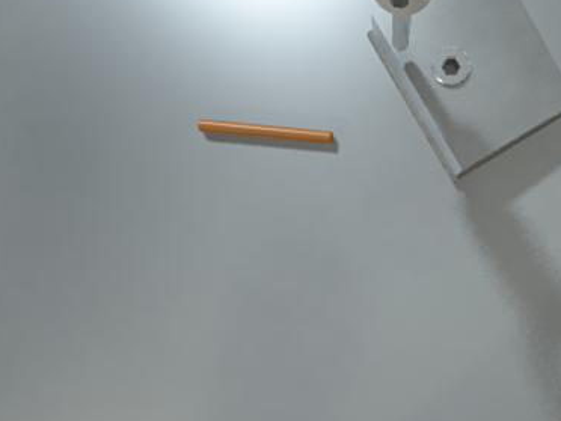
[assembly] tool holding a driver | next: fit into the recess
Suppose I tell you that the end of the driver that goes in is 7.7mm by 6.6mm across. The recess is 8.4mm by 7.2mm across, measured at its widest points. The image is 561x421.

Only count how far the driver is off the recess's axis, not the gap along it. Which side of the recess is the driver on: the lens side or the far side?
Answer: the far side

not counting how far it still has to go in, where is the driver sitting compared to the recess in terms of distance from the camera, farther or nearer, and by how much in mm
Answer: farther, 1.7 mm
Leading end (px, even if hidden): (400, 44)
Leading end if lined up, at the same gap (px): (453, 60)
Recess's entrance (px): (451, 65)
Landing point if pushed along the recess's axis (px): (400, 49)

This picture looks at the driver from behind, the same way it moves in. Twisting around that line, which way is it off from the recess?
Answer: Counterclockwise.
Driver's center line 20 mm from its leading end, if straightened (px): (401, 23)
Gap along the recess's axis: 0.0063 m

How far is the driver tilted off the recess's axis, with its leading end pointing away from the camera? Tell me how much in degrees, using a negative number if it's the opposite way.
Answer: -3

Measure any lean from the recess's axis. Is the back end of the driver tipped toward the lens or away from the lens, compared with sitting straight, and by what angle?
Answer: Away from the lens, 3°
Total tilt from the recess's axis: 4°
